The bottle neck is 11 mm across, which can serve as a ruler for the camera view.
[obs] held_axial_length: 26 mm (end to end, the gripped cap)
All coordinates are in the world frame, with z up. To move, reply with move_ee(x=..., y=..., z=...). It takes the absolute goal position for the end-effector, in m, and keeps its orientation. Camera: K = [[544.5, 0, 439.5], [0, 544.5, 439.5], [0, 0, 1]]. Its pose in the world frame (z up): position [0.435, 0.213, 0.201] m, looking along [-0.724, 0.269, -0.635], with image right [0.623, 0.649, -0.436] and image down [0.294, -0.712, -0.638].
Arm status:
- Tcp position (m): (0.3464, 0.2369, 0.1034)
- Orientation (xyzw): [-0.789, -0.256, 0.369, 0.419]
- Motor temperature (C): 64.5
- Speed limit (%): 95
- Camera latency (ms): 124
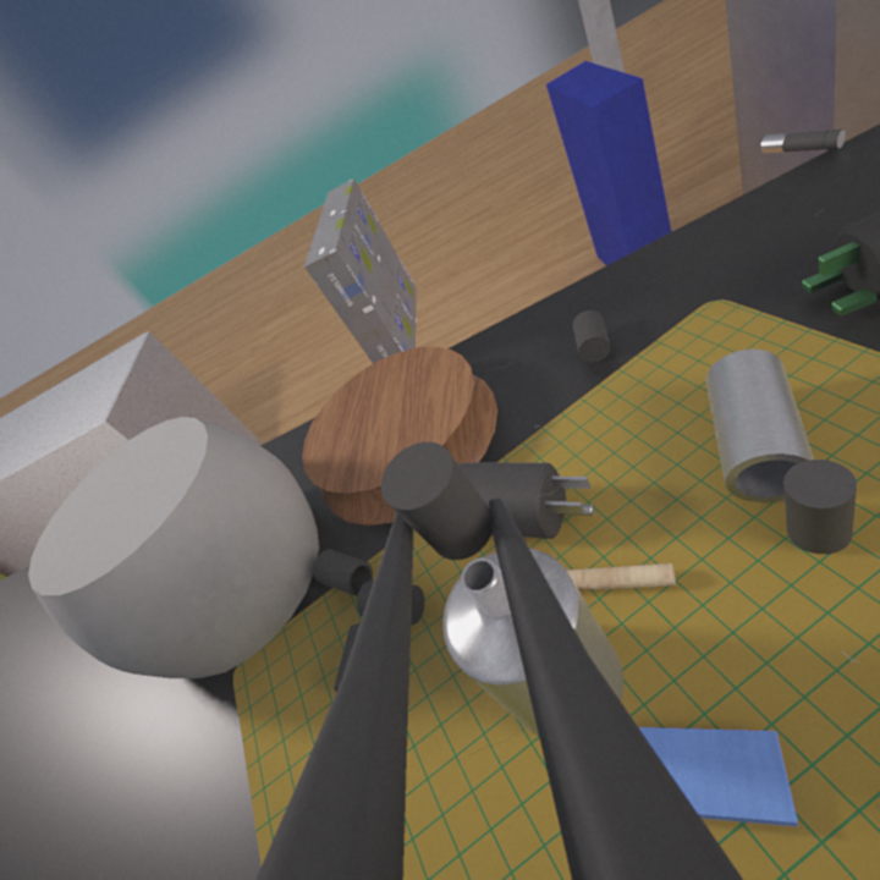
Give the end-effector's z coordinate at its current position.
0.1034 m

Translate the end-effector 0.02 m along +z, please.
move_ee(x=0.3464, y=0.2369, z=0.1234)

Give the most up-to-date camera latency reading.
124 ms

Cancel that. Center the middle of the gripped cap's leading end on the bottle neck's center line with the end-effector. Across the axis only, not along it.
move_ee(x=0.3436, y=0.2335, z=0.1034)
